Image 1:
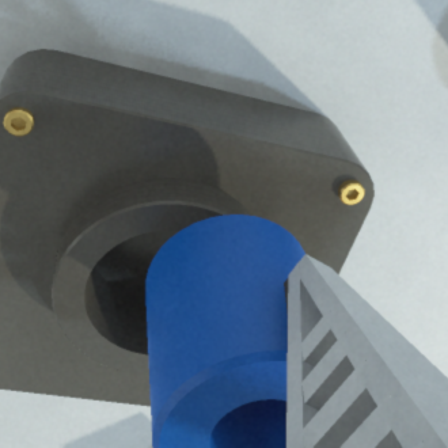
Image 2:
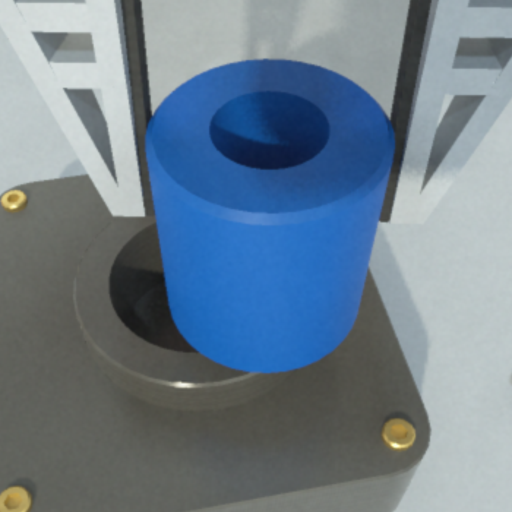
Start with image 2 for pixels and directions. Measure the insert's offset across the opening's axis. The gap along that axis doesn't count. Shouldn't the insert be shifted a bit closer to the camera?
No
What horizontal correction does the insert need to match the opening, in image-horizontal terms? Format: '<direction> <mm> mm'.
left 9.4 mm
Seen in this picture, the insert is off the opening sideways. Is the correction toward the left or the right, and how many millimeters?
Toward the left, 9.4 mm
